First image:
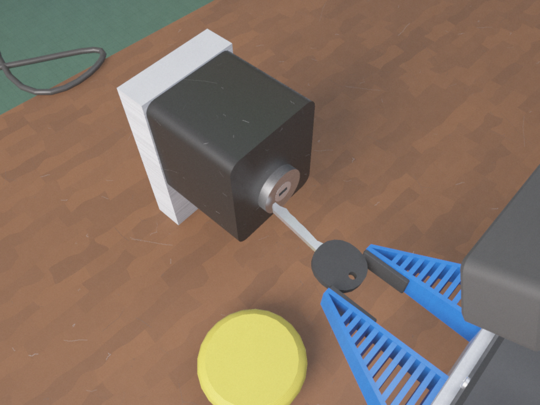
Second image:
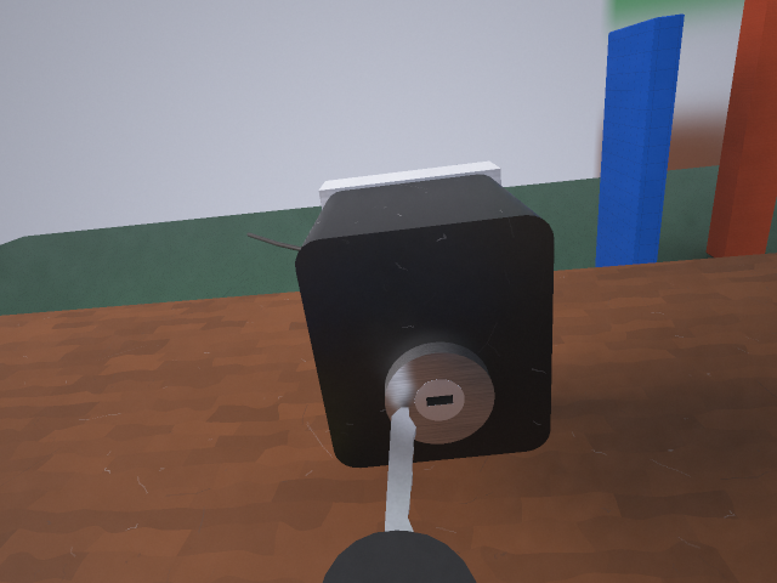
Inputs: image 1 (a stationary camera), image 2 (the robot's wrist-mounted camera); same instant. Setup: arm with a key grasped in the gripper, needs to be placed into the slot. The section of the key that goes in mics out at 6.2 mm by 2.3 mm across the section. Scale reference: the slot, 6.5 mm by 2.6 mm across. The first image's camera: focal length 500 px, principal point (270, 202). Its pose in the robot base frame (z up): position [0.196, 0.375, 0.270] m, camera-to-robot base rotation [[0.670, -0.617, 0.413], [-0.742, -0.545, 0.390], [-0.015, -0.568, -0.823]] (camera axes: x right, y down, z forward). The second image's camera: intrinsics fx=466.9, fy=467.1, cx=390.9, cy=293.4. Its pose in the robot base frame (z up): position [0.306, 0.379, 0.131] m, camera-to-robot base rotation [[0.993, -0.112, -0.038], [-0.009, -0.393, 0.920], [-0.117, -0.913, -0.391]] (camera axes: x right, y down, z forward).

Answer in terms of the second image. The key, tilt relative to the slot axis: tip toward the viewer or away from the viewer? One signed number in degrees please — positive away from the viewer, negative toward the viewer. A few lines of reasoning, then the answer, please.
Tip at (404, 410)
30 mm back along its center line: (401, 525)
If it were straight, that would be at (410, 512)
The difference has a component of 13.4 px away from the viewer
At about 3.94 px/mm, that's 13.4 / 3.94 = 3.4 mm
Its rear end leans asin(3.4 / 30) = 7° that way, so its tip points toward the viewer
Answer: -7
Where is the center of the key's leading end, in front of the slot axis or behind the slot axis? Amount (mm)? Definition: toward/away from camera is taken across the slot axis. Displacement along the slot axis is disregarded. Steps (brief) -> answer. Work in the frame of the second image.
The second image: tip at (404, 410), slot at (439, 400)
The first image: tip at (273, 204), slot at (283, 191)
Let g be the gap along the axis, d the offset away from the second image's camera, and s the offset to the right in the second image
s ≈ -8.7 mm
In the second image it looks 1.2 mm out along the axis: 0.59 g + 0.8 d + 0.05 s = 1.2
In the first image it looks 0.0 mm out along the axis: 0.92 g + 0.34 d + 0.18 s = 0.0
Solving: g = 1.3 mm, d = 1.1 mm
Answer: Behind, 1.1 mm
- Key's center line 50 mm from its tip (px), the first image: (346, 272)
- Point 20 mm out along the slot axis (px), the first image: (313, 213)
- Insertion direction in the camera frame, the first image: [-0.74, -0.55, 0.39]
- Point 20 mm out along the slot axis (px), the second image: (449, 459)
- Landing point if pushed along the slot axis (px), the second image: (404, 407)
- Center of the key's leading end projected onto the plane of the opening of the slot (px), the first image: (271, 203)
